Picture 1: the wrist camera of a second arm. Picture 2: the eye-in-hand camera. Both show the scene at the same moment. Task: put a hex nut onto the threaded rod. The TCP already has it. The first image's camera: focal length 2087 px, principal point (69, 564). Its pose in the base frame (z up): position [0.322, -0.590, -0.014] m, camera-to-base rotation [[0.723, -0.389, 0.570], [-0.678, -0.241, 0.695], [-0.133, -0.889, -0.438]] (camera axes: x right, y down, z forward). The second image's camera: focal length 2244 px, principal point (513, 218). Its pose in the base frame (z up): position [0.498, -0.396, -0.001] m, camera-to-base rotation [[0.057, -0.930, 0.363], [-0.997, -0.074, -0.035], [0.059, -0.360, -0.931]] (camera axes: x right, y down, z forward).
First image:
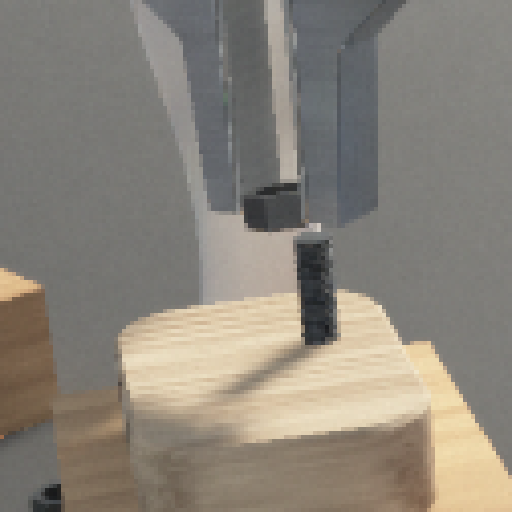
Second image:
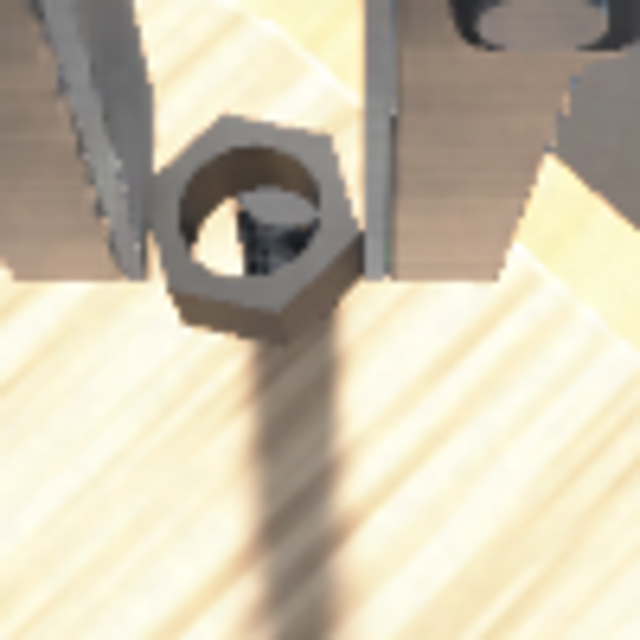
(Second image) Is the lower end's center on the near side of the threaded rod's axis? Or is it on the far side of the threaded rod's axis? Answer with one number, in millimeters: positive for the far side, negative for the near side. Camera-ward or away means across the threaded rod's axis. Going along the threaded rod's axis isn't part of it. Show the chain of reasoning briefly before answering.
The second image: lower end at (264, 252), threaded rod at (286, 178)
The first image: lower end at (283, 223), threaded rod at (312, 235)
Let g be the gap along the axis, d the offset away from the second image's camera, and s the offset to the right in the second image
s ≈ -1.5 mm
In the second image it looks -3.6 mm out along the axis: 0.38 g + 0.93 d + 0.02 s = -3.6
In the first image it looks 2.2 mm out along the axis: 0.95 g + 0.26 d - 0.16 s = 2.2
Solving: g = 3.5 mm, d = -5.3 mm
So: -5.3
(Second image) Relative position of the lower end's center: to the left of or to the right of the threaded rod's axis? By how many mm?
Left, 1.5 mm
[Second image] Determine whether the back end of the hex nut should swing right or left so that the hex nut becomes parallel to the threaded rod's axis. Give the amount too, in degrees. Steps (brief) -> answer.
Lower end at (264, 252)
10 mm back along its center line: (234, 166)
If it were straight, that would be at (254, 176)
The difference has a component of 18.5 px left
At about 21.87 px/mm, that's 18.5 / 21.87 = 0.8 mm
Its back end leans asin(0.8 / 10) = 5° that way, so its lower end points right
So: Right, 5°
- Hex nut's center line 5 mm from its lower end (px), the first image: (279, 189)
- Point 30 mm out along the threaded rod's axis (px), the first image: (295, 32)
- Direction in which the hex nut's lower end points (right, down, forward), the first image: [0.16, 0.92, 0.34]
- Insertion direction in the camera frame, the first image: [0.13, 0.89, 0.44]
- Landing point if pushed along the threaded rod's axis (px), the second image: (267, 275)
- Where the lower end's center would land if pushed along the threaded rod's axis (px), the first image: (285, 246)
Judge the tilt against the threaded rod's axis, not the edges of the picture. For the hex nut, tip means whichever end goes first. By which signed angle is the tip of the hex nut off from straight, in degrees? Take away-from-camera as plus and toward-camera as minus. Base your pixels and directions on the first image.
-6°
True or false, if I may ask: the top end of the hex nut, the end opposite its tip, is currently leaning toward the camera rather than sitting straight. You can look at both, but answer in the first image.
False
